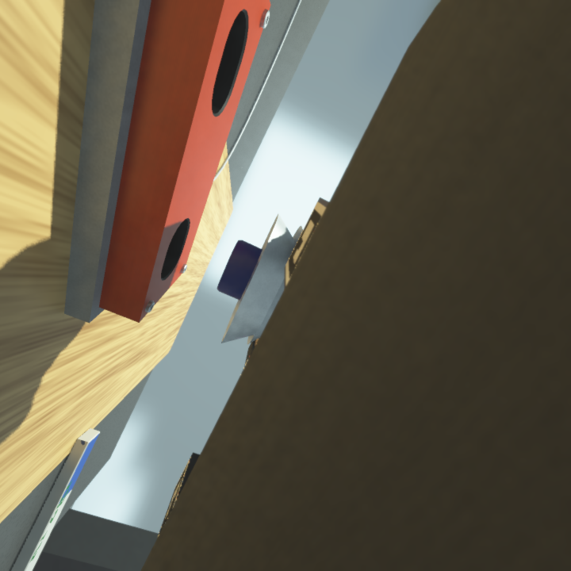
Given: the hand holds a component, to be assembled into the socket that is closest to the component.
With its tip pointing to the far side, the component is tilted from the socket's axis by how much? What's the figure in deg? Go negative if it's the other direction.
0
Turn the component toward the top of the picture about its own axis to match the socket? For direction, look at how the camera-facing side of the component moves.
No
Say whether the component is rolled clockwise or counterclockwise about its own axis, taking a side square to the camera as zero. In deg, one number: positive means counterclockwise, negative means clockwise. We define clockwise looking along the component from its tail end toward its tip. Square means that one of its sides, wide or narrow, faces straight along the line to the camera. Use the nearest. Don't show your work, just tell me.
19
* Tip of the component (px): (227, 264)
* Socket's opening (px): (175, 249)
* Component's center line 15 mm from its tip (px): (258, 278)
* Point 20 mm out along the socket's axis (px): (218, 268)
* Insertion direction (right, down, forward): [-0.90, -0.40, -0.15]
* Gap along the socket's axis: 23 mm
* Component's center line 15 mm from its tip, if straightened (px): (258, 278)
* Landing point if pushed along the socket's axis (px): (178, 242)
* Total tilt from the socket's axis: 0°
